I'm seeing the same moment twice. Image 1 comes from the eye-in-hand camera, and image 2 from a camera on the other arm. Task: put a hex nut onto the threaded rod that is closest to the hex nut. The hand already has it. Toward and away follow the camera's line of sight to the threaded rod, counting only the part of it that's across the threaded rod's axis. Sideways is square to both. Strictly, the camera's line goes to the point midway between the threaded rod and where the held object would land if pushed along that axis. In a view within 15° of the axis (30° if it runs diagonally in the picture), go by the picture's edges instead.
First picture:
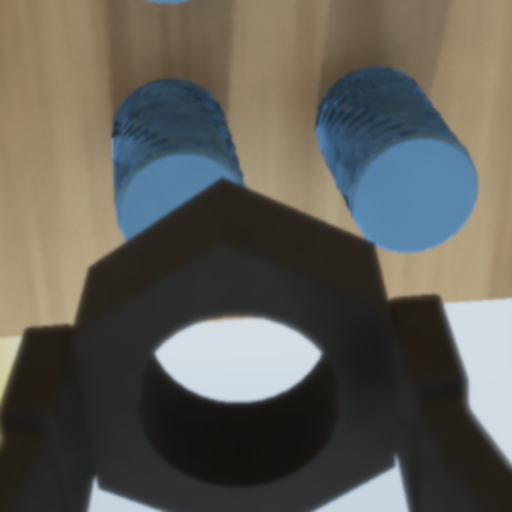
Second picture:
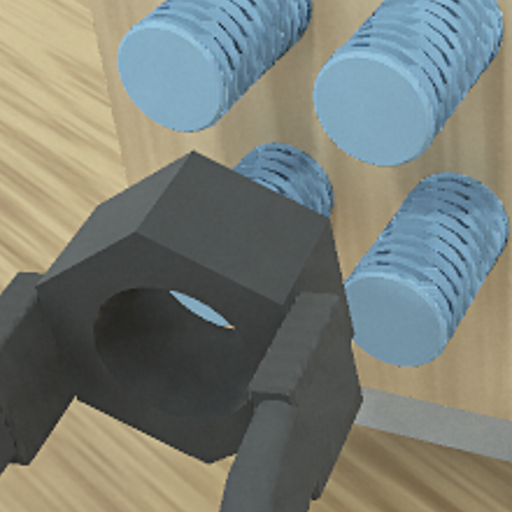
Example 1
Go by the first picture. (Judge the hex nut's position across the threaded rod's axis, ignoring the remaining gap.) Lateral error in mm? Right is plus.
4 mm
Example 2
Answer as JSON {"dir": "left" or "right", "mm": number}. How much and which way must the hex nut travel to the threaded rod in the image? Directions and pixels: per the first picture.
{"dir": "left", "mm": 4}
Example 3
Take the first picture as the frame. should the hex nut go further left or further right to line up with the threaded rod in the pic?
further left
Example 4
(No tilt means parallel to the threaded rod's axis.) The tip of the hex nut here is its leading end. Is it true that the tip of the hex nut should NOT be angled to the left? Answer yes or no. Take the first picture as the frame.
no
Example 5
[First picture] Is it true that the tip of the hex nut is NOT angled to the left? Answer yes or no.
yes
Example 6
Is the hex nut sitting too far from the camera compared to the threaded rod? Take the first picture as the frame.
No
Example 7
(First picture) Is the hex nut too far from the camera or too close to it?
Too close to the camera, by 2 mm.
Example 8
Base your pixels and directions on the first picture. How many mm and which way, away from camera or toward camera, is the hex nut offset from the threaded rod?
2 mm toward the camera.
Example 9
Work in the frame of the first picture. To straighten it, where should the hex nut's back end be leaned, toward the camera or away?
It should be leaned away from the camera.
